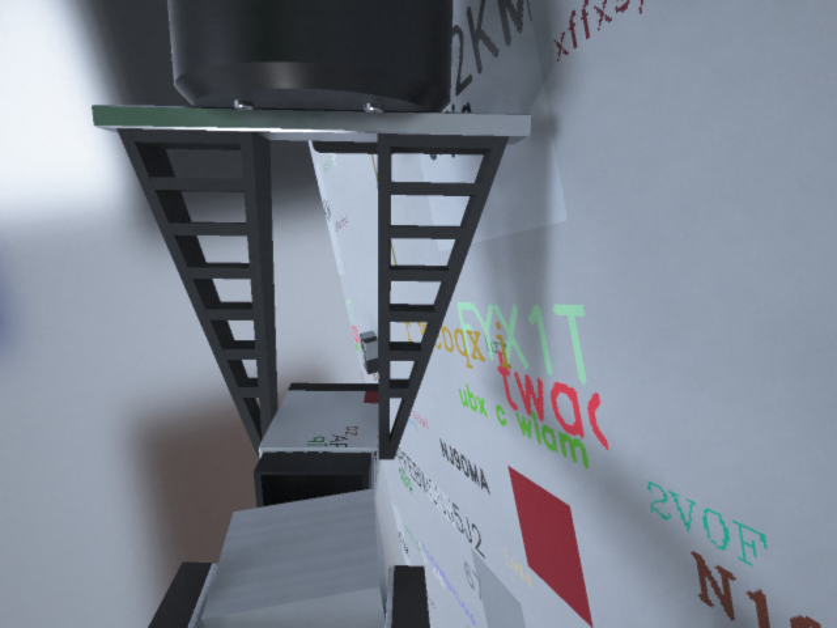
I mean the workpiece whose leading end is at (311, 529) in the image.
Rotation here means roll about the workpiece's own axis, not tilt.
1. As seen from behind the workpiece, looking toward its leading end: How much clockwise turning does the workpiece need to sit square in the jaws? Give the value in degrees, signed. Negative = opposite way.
+7

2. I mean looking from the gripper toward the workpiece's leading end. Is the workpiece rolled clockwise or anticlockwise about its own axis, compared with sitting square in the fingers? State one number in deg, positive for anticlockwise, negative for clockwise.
+7
